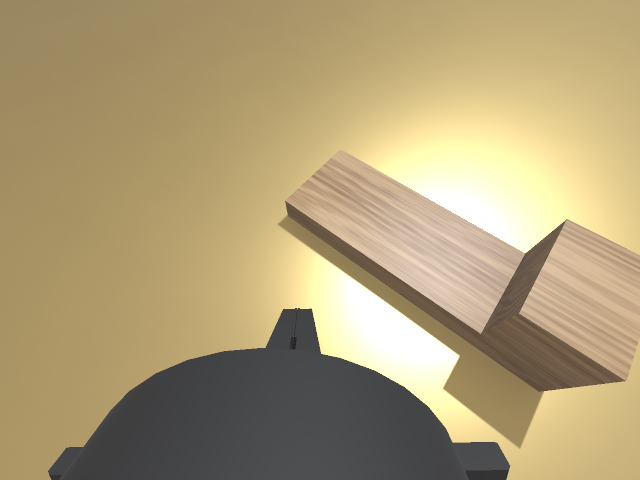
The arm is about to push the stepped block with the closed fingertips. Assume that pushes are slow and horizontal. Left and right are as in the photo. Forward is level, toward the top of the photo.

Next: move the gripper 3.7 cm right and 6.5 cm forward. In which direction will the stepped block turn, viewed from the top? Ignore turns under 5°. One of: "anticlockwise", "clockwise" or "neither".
clockwise

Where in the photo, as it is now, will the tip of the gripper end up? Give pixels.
[377, 187]

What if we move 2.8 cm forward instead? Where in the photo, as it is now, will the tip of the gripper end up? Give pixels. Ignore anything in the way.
[300, 254]

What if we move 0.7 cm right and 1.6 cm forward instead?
[316, 279]
